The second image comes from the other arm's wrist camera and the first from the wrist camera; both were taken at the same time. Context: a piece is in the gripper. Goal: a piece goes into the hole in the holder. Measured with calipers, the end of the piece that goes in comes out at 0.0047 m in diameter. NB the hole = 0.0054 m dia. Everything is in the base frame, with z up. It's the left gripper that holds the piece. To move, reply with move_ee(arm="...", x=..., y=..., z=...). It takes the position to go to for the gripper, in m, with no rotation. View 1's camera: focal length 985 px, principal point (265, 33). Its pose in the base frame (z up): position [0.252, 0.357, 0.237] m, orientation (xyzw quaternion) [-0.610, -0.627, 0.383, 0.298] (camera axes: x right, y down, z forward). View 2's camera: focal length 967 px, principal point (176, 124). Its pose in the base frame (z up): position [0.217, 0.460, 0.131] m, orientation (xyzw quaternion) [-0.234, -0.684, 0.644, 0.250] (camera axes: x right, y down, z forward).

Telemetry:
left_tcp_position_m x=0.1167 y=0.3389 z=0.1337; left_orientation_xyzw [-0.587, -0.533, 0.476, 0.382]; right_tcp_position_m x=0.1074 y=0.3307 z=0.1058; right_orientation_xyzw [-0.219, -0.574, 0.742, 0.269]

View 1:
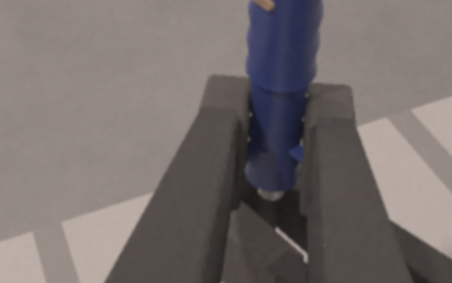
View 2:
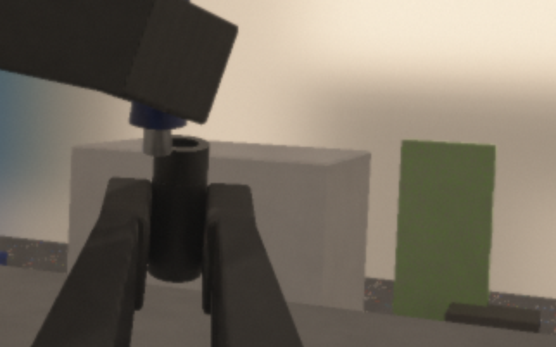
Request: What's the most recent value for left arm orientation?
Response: [-0.587, -0.533, 0.476, 0.382]
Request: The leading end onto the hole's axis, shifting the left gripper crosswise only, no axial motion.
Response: move_ee(arm="left", x=0.1091, y=0.3362, z=0.1352)
